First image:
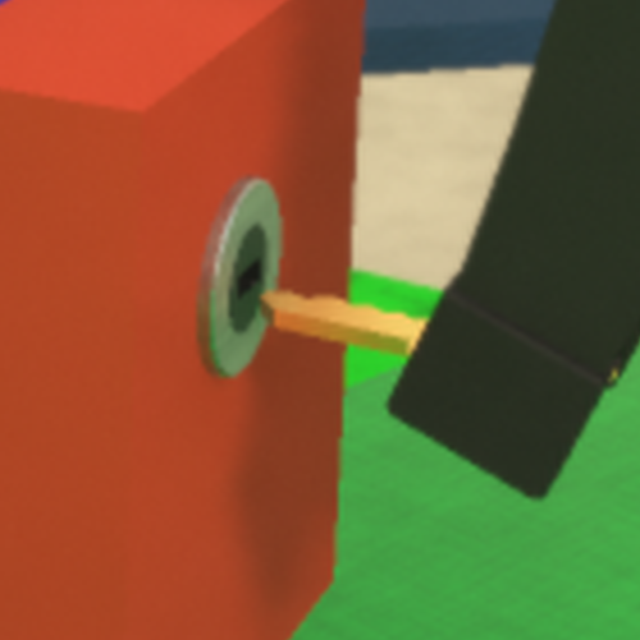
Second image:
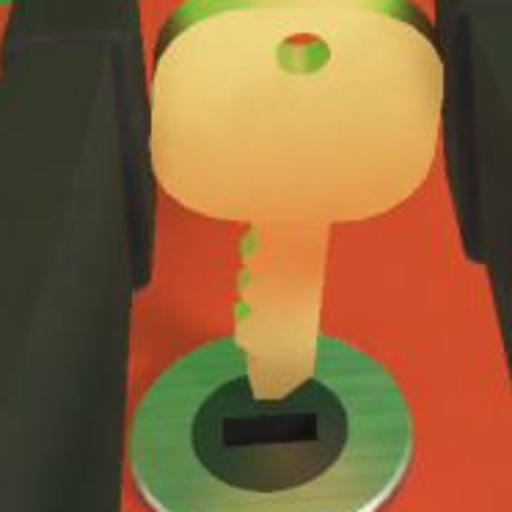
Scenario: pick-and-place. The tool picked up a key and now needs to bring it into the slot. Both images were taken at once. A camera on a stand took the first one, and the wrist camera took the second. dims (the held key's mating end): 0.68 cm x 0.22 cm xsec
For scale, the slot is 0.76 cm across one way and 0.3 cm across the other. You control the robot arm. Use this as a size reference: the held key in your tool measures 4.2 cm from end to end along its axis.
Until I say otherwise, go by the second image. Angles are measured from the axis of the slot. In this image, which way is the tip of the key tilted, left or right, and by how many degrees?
Left, 7 degrees
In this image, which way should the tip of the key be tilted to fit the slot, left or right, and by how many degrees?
Right, 7 degrees
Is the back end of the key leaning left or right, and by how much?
Right, 7°
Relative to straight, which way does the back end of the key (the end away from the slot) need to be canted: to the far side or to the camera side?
Far side
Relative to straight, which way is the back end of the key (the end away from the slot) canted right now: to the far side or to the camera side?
Camera side
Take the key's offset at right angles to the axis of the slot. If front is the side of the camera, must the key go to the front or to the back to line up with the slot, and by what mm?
To the front, 2.5 mm.
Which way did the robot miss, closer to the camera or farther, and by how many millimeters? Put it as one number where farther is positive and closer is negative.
+2.5 mm
